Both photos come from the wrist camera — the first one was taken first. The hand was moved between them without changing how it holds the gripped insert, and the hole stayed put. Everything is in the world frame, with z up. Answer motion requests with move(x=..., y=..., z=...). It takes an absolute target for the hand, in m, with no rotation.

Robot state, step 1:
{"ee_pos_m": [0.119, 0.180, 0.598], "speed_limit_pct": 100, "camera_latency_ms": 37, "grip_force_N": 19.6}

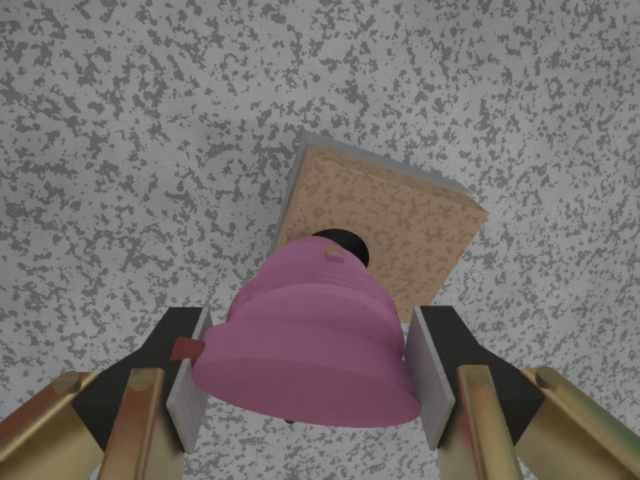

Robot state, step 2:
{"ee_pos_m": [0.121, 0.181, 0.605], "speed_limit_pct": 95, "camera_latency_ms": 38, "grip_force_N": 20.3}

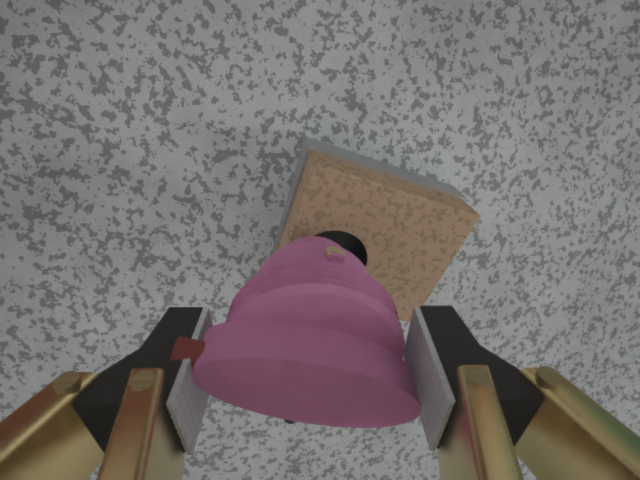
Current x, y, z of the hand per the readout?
[0.121, 0.181, 0.605]

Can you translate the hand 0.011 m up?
move(x=0.121, y=0.181, z=0.616)

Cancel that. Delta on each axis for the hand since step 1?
[0.002, 0.001, 0.007]
